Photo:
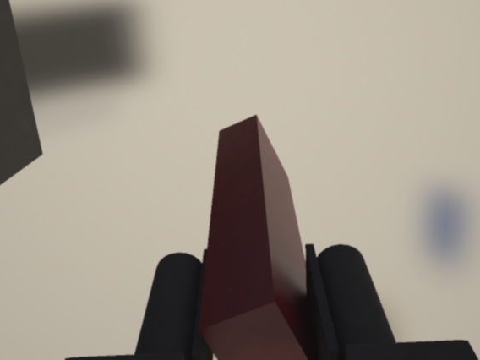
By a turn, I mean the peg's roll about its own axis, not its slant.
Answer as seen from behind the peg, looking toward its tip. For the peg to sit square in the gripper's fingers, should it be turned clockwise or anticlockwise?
clockwise
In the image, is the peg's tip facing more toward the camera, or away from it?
away
